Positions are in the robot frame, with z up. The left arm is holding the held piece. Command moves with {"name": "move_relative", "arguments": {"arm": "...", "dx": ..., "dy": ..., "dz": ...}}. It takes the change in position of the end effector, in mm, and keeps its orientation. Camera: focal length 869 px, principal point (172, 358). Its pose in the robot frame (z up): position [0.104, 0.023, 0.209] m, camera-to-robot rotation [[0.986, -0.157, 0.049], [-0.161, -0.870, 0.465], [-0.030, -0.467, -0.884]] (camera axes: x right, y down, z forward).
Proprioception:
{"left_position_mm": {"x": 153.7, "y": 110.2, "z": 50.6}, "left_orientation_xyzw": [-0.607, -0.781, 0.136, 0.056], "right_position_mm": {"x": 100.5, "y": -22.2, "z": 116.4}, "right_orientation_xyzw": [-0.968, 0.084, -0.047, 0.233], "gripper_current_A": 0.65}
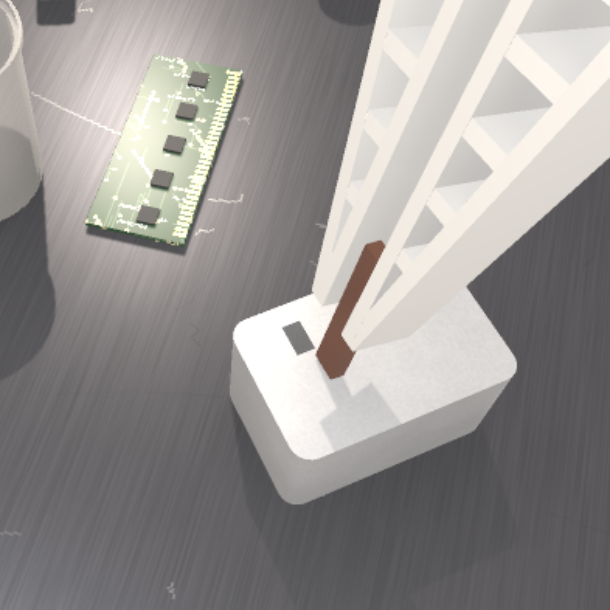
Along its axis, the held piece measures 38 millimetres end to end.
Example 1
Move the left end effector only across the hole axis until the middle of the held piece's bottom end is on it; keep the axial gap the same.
{"name": "move_relative", "arguments": {"arm": "left", "dx": -5.2, "dy": 8.6, "dz": 0.0}}
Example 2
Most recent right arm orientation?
[-0.968, 0.084, -0.047, 0.233]
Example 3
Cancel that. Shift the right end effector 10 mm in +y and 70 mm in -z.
{"name": "move_relative", "arguments": {"arm": "right", "dx": 0.0, "dy": 10.0, "dz": -70.0}}
